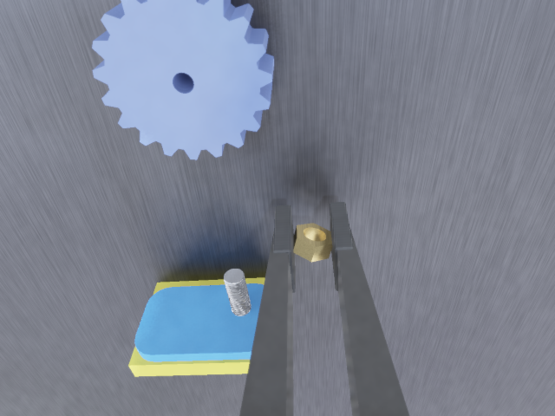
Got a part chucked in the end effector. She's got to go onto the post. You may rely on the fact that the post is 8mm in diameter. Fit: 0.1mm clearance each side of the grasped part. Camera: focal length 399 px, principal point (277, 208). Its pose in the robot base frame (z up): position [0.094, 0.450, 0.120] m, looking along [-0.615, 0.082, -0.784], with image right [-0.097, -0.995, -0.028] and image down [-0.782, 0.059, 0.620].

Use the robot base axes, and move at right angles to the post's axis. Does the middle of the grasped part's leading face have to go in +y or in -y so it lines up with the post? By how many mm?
+y, 28.8 mm

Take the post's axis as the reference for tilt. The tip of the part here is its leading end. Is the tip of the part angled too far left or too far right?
Too far left

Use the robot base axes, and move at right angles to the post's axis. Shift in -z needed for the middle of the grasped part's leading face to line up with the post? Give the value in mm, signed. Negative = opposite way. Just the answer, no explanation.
-2.8

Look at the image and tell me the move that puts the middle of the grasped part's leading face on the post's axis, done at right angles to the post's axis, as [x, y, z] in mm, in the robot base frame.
[0.0, 28.8, 2.8]

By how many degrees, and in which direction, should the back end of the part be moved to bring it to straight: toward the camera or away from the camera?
6°, toward the camera

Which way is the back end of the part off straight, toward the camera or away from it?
Away from the camera, by 6°.

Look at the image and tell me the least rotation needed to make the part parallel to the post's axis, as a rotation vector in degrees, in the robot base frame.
[0, -8, 17]

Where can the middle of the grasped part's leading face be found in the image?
(310, 249)

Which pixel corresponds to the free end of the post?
(233, 275)

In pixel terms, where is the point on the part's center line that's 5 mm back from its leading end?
(313, 238)

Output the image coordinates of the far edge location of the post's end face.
(233, 268)

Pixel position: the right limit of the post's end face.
(243, 274)

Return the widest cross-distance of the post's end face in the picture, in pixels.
21 px

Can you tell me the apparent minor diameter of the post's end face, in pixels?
15 px

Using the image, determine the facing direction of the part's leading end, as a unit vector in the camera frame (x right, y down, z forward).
[-0.20, 0.84, 0.50]

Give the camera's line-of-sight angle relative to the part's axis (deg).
56°

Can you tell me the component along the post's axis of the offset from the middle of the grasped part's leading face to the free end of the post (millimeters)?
8.6 mm

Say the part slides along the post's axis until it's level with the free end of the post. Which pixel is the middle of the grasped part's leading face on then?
(311, 266)

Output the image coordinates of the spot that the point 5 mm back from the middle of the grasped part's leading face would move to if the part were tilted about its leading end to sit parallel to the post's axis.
(309, 239)

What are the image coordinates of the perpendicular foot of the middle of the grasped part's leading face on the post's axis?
(229, 259)
